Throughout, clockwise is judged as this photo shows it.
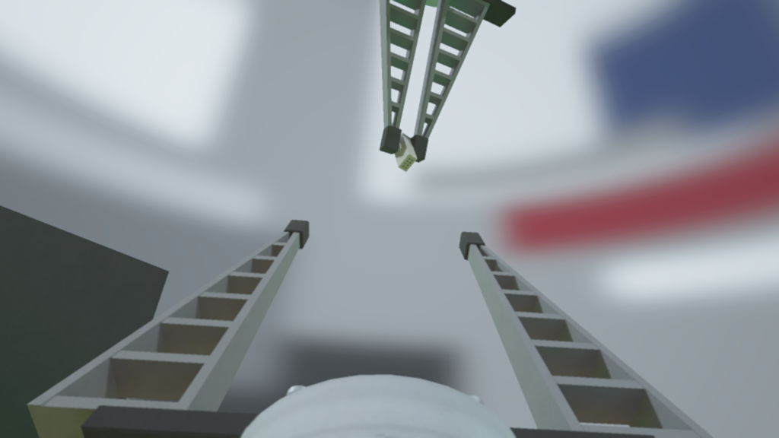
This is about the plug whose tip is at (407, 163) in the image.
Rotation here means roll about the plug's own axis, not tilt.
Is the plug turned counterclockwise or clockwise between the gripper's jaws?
Clockwise

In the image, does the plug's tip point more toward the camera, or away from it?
Toward

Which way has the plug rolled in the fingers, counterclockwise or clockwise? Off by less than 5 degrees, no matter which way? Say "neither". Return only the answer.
Clockwise
